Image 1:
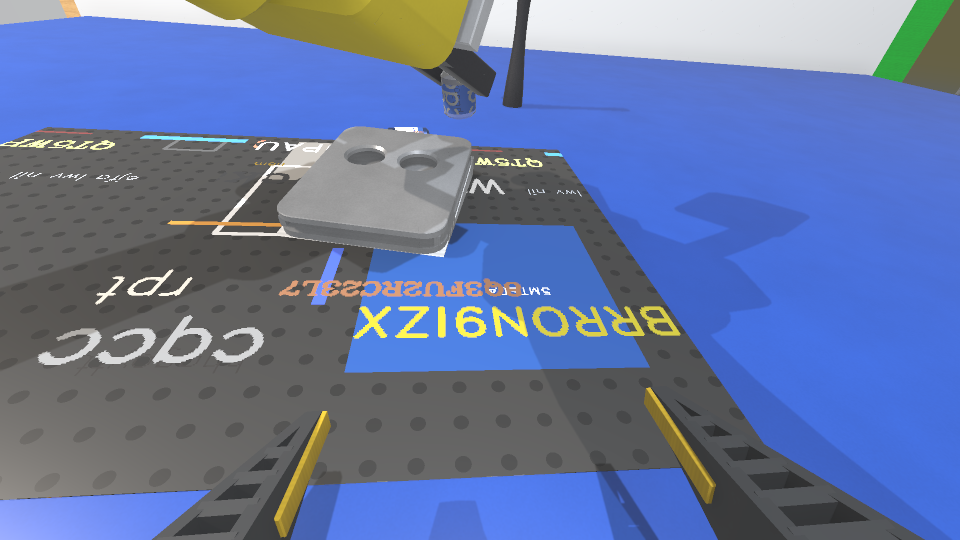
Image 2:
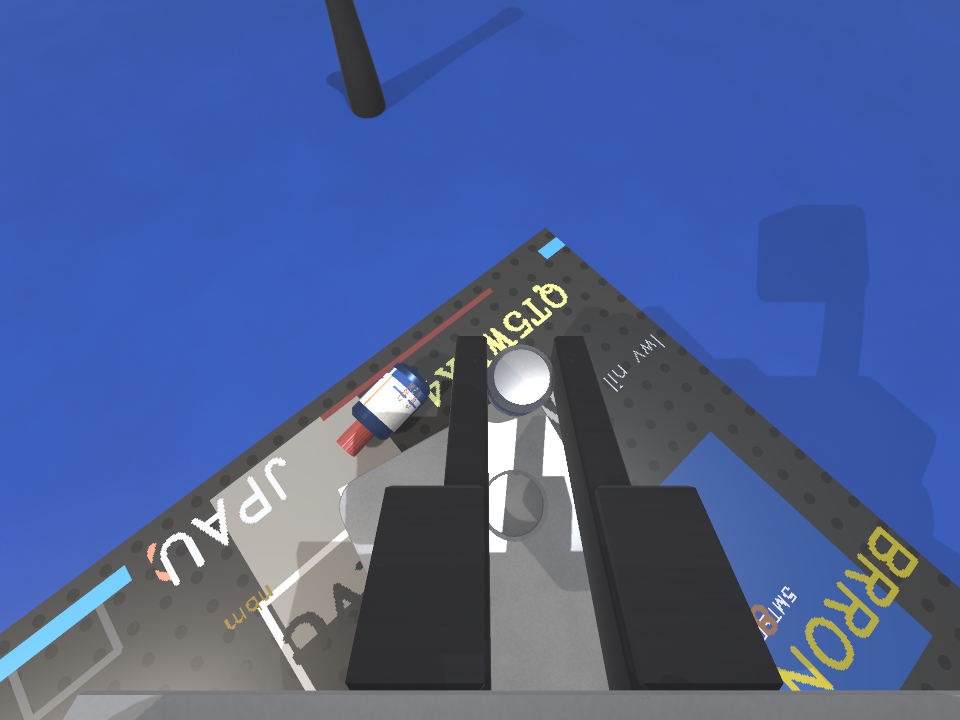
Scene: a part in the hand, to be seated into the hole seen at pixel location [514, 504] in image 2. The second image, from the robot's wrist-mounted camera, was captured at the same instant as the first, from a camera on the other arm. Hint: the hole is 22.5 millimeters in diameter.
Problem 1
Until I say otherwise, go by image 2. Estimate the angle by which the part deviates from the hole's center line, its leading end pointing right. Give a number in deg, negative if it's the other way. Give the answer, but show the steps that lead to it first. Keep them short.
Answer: Leading end at [514, 388]
20 mm back along its center line: [520, 379]
If it were straight, that would be at [524, 376]
The difference has a component of 4.2 px left
At about 3.24 px/mm, that's 4.2 / 3.24 = 1.3 mm
Its tail end leans asin(1.3 / 20) = 4° that way, so its leading end points right
So: 4
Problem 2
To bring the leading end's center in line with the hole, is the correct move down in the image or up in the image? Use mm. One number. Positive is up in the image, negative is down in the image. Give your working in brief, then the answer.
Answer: Leading end at [514, 388], hole at [514, 504]
Gap along the axis ≈ 15.6 mm
Pushed straight in, it lands at [509, 395]
Its miss has a component of 108.9 px up in the image
Scale that way ≈ 2.67 px/mm
Offset = 108.9 / 2.67 = 40.8 mm
So: -40.8
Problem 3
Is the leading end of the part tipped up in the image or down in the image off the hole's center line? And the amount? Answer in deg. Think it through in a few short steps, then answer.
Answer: Leading end at [514, 388]
20 mm back along its center line: [520, 379]
If it were straight, that would be at [524, 376]
The difference has a component of 3.5 px down in the image
At about 3.19 px/mm, that's 3.5 / 3.19 = 1.1 mm
Its tail end leans asin(1.1 / 20) = 3° that way, so its leading end points up in the image
So: 3° up
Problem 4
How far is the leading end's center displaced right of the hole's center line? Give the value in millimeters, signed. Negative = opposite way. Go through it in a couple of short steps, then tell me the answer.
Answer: Leading end at [514, 388], hole at [514, 504]
Gap along the axis ≈ 15.6 mm
Pushed straight in, it lands at [509, 395]
Its miss has a component of 3.7 px left
Scale that way ≈ 2.59 px/mm
Offset = 3.7 / 2.59 = 1.4 mm
So: -1.4
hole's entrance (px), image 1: [418, 160]
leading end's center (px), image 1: [460, 114]
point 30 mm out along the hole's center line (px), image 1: [415, 109]
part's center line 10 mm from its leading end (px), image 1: [459, 97]
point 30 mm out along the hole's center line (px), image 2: [529, 515]
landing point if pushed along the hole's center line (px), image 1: [459, 137]
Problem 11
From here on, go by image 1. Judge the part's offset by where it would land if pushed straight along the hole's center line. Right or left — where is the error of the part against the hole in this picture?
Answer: Right
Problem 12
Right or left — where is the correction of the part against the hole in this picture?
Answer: Left
